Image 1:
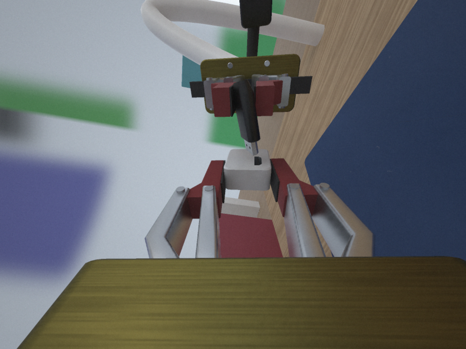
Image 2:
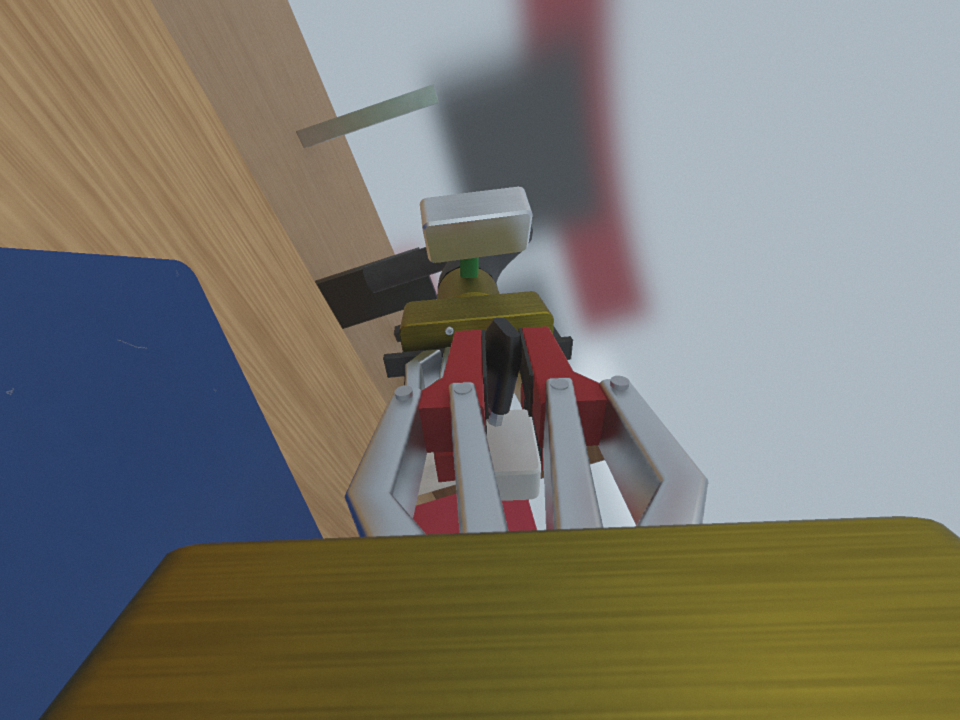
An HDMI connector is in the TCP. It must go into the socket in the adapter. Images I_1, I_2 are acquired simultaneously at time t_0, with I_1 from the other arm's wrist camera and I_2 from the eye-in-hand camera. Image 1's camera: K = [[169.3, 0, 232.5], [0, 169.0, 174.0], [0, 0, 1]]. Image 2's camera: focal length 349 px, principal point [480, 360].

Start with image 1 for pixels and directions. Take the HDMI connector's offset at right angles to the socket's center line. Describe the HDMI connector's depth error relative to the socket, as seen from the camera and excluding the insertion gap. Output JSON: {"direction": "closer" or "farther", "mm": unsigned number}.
{"direction": "closer", "mm": 1}
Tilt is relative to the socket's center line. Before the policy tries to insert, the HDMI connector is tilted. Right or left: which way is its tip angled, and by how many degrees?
Right, 10 degrees
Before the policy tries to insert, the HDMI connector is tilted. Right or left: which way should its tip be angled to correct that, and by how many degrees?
Left, 10 degrees
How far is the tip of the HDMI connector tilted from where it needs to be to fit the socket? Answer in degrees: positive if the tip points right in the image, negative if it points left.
+10°
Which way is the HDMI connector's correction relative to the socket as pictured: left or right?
Right
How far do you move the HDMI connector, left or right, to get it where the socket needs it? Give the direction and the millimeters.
4 mm right
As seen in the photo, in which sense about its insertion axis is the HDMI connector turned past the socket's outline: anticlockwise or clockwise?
anticlockwise
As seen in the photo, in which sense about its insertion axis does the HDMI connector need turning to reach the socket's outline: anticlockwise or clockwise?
clockwise
